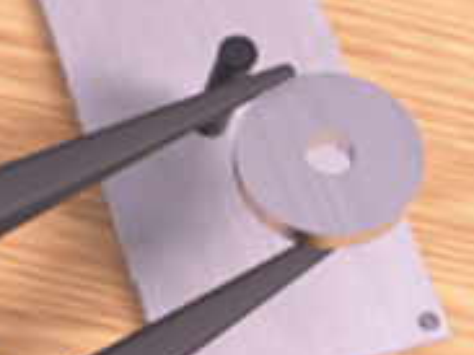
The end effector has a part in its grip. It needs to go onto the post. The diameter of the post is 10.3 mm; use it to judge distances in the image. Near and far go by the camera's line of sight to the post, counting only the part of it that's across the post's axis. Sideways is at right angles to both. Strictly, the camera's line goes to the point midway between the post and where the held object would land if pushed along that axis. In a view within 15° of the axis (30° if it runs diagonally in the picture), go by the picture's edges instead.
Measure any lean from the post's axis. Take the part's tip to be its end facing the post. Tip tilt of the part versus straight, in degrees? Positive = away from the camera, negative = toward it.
-4°

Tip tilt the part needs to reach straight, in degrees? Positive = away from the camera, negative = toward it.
+4°

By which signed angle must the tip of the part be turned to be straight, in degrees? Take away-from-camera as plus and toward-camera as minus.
+4°

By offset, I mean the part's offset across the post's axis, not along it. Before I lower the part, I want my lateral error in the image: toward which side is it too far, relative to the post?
The right.

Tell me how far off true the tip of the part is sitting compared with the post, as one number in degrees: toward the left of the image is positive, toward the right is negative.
-7°

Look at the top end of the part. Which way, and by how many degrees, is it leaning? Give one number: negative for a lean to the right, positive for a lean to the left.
+7°

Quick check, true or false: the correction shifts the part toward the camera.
False

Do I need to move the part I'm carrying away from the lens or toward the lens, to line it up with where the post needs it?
I need to move it away from the lens.

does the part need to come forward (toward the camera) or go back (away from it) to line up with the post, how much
back, 21 mm
